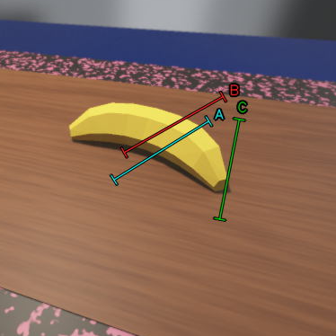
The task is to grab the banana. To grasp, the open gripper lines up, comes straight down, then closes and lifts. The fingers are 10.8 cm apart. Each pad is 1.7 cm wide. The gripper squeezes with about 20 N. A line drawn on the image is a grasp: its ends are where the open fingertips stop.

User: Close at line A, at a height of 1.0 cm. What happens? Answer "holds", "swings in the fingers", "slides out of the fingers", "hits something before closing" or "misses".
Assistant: holds
